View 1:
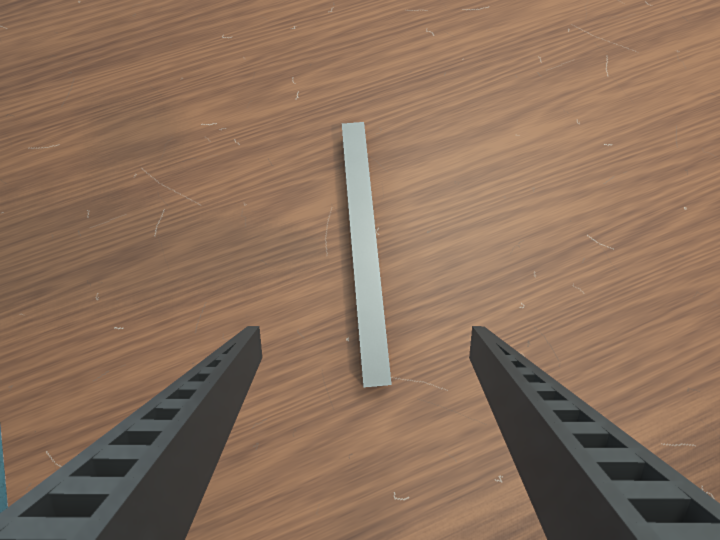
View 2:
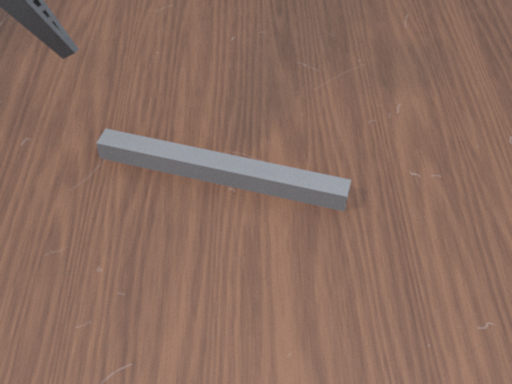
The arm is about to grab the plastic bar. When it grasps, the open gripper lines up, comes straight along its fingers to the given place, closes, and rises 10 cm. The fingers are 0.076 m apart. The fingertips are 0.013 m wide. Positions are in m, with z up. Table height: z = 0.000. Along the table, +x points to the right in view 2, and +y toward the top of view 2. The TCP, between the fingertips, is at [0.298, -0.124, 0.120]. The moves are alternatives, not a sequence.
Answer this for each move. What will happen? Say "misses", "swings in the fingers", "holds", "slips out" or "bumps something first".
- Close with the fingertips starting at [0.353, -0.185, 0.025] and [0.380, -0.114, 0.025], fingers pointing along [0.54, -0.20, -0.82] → misses
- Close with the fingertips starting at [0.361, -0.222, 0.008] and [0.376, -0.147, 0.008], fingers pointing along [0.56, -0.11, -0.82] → bumps something first
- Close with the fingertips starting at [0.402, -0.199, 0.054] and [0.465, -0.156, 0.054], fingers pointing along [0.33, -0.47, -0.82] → misses
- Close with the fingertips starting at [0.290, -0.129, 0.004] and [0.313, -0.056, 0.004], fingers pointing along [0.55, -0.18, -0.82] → bumps something first
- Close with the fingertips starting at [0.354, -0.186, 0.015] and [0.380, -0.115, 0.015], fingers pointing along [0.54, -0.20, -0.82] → holds
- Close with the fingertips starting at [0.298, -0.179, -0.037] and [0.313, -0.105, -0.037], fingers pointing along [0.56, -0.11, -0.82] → bumps something first
